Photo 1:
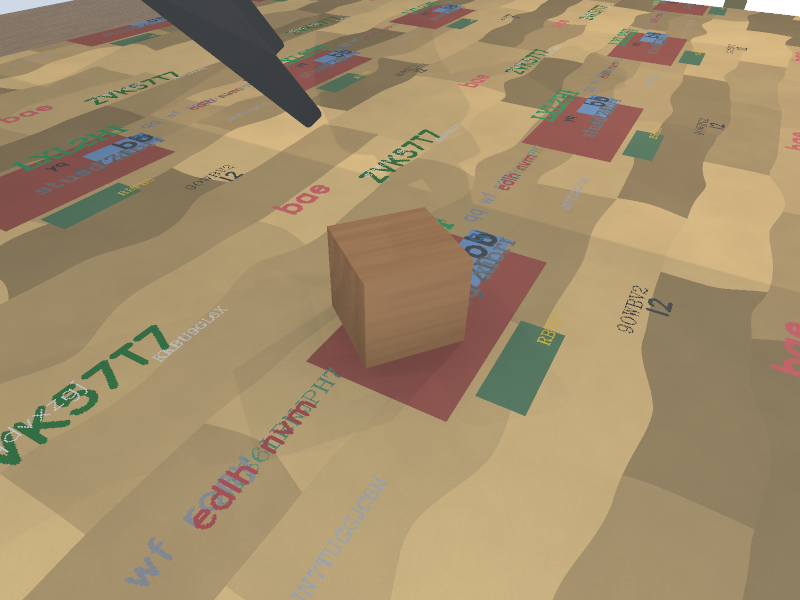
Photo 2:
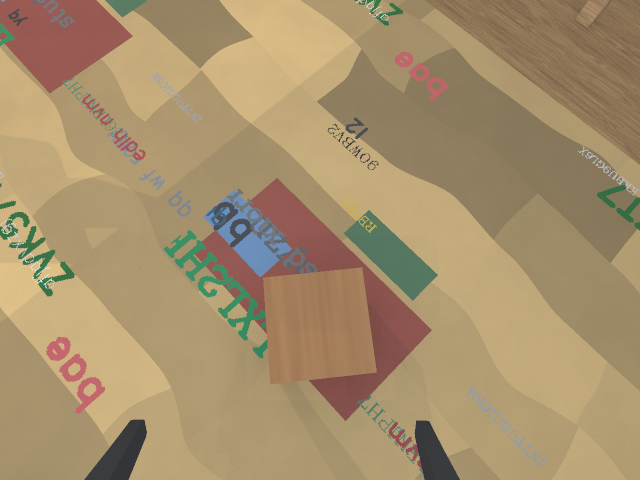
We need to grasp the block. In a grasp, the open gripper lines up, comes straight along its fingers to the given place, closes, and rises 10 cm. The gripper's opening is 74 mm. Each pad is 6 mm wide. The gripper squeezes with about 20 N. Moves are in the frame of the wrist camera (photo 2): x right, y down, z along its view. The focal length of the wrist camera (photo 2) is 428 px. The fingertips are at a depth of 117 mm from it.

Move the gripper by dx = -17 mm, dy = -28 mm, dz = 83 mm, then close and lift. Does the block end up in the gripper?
No

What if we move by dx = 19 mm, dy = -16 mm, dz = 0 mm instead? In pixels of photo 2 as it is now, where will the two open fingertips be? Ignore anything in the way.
[214, 366] and [484, 367]
